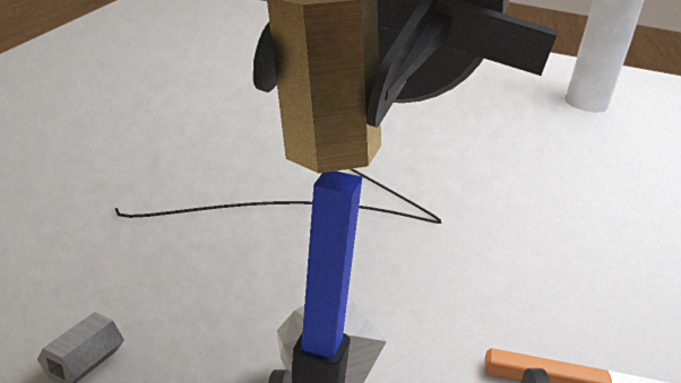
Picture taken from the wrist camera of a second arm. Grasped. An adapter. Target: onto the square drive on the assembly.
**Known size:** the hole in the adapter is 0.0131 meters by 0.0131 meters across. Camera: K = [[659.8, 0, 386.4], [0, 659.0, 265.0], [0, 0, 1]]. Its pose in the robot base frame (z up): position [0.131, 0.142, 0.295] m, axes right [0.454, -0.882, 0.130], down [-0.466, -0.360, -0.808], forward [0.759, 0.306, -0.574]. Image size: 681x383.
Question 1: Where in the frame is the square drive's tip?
(338, 181)
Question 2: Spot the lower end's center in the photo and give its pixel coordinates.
(334, 152)
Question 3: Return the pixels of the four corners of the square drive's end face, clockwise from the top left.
(325, 168), (363, 177), (351, 194), (312, 185)
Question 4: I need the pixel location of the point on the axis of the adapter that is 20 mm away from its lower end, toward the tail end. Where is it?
(329, 89)
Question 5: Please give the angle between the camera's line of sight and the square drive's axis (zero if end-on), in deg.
62
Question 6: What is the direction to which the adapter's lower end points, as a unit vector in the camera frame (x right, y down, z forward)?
[0.02, 0.83, 0.56]
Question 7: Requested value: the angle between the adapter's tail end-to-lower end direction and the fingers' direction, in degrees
83
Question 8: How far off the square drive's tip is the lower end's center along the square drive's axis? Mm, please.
9.9 mm
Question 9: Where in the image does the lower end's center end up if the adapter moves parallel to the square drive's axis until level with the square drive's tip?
(331, 181)
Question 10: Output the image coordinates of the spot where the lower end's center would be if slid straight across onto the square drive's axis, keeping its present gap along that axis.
(341, 152)
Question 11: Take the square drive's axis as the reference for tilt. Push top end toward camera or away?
toward
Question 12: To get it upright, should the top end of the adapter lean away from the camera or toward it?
toward
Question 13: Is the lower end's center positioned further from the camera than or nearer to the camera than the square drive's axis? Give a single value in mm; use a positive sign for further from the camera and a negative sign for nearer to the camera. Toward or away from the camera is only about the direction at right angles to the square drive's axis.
-0.7
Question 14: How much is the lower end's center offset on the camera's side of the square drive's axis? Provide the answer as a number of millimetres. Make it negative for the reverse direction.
0.7
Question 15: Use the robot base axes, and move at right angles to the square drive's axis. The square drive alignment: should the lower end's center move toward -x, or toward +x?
+x
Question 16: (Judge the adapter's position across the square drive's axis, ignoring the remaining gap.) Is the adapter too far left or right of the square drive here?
left
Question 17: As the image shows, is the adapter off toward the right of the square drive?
No
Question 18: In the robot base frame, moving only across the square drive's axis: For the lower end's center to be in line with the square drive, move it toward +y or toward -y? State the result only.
-y
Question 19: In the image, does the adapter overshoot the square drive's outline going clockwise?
No.
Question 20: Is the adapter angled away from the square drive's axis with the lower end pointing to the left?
No
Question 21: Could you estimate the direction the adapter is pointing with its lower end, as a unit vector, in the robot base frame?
[0.05, -0.15, -0.99]
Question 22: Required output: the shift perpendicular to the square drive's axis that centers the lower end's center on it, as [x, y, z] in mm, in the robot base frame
[1.6, -1.5, 0.0]
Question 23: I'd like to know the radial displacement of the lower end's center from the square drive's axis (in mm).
2.2
